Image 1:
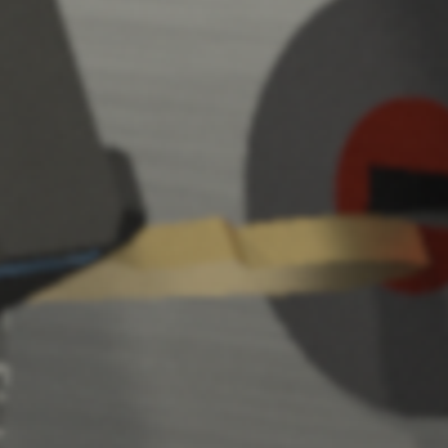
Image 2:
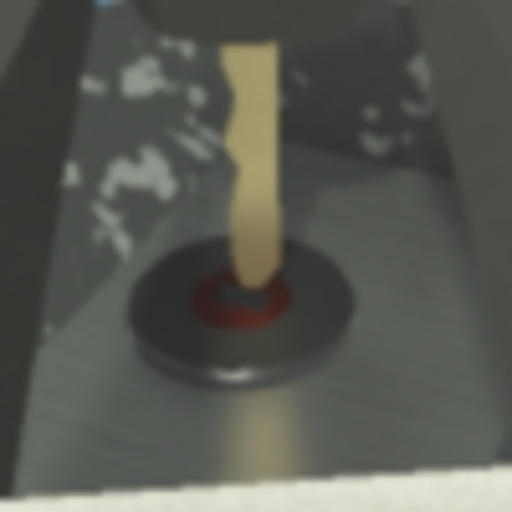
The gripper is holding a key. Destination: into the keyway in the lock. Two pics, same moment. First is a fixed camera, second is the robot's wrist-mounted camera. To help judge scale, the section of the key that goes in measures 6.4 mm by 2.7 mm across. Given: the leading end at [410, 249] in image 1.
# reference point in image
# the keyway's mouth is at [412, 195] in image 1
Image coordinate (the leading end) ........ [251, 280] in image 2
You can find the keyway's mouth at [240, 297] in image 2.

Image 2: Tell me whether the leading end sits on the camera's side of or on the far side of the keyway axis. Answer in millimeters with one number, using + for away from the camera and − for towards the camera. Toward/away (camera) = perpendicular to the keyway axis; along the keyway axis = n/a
3
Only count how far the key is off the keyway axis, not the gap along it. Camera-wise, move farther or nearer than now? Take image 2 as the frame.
Nearer
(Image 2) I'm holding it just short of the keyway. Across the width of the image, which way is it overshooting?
To the right.
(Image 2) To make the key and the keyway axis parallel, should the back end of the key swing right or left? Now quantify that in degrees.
1 deg left
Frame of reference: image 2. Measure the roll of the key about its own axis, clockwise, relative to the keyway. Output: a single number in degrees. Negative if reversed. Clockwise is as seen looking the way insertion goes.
-27
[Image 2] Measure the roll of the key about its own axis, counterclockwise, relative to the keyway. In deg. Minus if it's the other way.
27
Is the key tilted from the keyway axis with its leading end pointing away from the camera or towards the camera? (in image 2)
away
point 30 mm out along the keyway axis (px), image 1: [98, 219]
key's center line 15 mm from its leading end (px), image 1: [251, 254]
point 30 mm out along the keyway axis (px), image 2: [233, 76]
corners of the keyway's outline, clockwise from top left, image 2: [221, 282], [273, 296], [261, 313], [208, 298]
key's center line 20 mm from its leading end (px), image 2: [250, 140]
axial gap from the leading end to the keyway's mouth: 0 mm
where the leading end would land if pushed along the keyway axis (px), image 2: [251, 281]
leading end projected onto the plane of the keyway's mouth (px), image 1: [412, 249]
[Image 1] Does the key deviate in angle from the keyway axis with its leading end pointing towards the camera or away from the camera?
towards
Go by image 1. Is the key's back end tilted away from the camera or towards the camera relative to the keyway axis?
away
